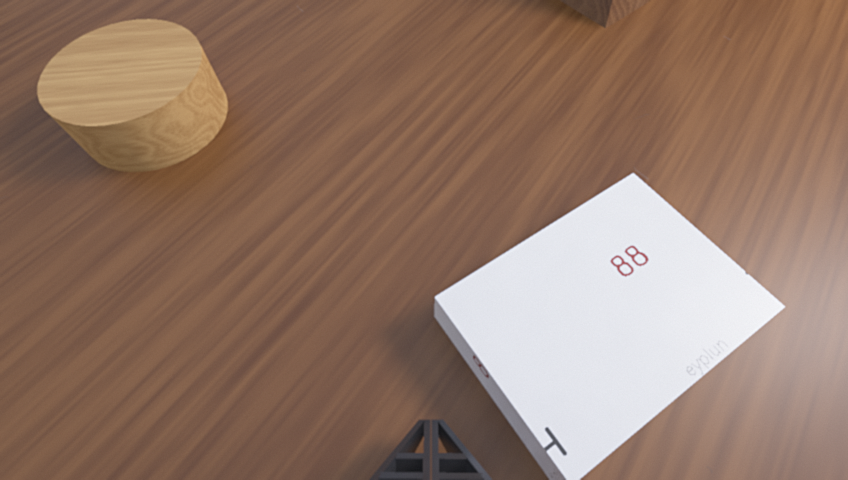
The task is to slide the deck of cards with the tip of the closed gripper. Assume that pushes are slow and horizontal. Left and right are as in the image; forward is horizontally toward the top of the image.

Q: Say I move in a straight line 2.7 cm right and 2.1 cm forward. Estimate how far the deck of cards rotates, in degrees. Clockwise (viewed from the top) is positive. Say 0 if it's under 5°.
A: 0

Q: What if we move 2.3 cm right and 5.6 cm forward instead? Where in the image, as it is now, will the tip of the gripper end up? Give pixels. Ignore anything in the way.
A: [498, 247]

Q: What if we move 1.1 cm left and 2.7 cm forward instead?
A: [395, 332]
